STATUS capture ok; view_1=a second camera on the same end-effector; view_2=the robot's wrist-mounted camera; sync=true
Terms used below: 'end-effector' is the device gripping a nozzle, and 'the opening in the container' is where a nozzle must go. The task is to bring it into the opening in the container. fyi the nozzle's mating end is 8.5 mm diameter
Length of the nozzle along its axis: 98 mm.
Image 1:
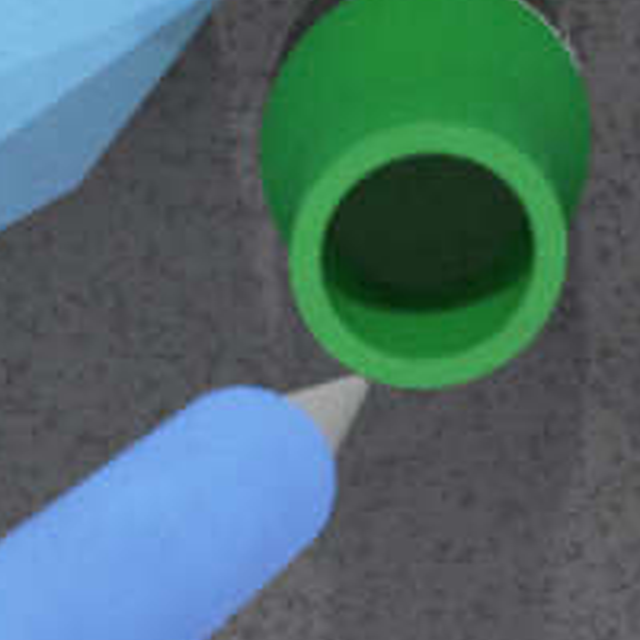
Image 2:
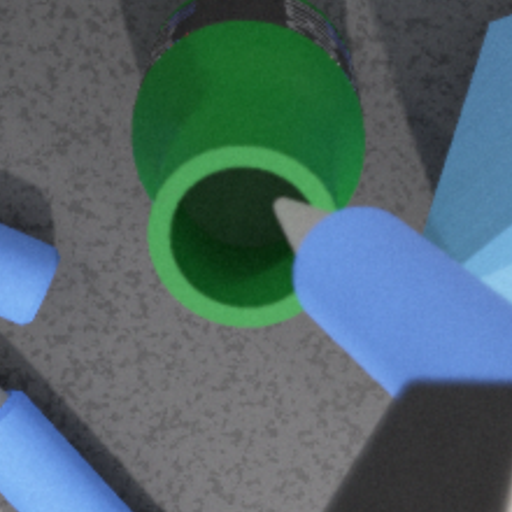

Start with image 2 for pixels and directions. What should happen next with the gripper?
Tilt the nozzle's tail end 17 degrees left, pivoting on its leading end. Move the nozzle 3.7 mm left and 7.3 mm away from the camera. Then guide it straight in.
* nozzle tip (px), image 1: [356, 386]
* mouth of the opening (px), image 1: [426, 257]
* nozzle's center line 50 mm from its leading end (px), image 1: [88, 605]
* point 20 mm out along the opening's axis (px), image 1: [428, 325]
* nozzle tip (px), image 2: [282, 206]
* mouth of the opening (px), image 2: [245, 238]
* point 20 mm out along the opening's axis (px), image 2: [243, 299]
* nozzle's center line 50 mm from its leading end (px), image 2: [468, 363]
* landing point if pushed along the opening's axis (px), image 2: [281, 174]
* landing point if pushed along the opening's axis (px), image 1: [359, 343]

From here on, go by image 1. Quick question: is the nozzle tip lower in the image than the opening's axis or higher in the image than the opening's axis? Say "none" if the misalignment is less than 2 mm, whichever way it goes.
lower

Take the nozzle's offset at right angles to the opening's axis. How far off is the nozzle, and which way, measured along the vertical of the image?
6.9 mm toward the bottom
